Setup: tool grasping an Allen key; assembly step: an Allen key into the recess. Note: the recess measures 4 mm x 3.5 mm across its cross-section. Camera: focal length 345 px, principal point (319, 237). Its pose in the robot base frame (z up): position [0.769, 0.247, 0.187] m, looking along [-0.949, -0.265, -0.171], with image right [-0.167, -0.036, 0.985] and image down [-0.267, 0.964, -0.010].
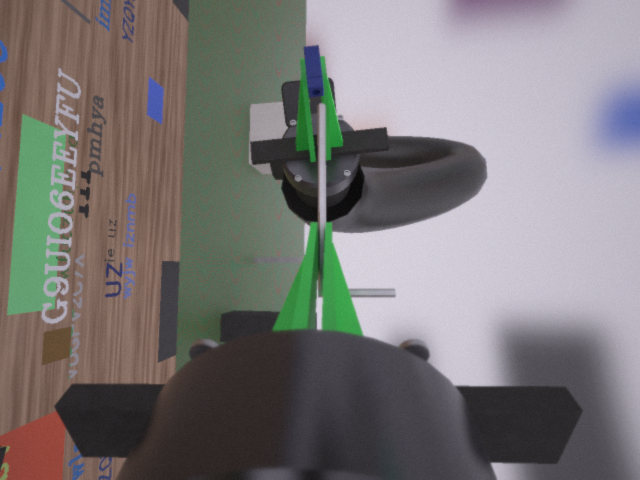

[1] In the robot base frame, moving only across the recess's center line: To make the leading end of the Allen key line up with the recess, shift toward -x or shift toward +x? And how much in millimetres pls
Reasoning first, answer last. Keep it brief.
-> Move to the right ≈ -1.8 mm, along [-0.10, -0.13, 0.99]
Move away from the viewer ≈ 5.6 mm, along [-1.00, 0.01, -0.10]
x: -1.8 × -0.1 + 5.6 × -1.0 = -5.4 mm
Answer: 5.4 mm -x
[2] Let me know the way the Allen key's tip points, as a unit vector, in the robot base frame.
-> [0.08, -1.00, -0.02]
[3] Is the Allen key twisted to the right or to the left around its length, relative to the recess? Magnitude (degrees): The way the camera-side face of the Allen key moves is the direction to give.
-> Unclear from this view: somewhere between 30° left and 16° right. A closer look or another angle would help.
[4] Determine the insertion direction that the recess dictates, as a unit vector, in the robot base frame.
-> [0.00, -0.99, -0.13]
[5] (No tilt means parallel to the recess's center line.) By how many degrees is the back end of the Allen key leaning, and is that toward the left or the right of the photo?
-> 6°, toward the left.
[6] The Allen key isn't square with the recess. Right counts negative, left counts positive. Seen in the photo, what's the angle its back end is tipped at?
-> 6°
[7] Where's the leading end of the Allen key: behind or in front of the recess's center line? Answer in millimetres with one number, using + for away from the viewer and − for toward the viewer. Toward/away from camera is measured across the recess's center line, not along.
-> -5.6
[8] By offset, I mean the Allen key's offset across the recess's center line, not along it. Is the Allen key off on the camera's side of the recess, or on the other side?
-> the camera's side
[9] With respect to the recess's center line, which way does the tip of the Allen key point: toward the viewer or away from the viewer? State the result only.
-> Toward
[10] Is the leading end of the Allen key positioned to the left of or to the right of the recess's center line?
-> Right
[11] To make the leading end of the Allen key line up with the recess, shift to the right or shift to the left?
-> Left
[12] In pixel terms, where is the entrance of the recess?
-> (316, 92)
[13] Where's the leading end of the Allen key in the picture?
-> (321, 105)
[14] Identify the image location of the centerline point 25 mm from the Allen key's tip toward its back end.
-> (321, 160)
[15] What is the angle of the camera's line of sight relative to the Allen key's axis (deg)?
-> 58
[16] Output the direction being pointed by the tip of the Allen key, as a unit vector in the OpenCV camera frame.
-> [0.00, -0.98, 0.19]
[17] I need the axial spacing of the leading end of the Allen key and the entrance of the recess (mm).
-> 11.5
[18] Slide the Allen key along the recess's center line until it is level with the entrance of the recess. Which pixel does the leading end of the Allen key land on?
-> (319, 82)
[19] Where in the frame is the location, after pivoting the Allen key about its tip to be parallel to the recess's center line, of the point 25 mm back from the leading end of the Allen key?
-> (327, 157)
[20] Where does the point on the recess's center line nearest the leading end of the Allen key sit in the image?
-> (318, 113)
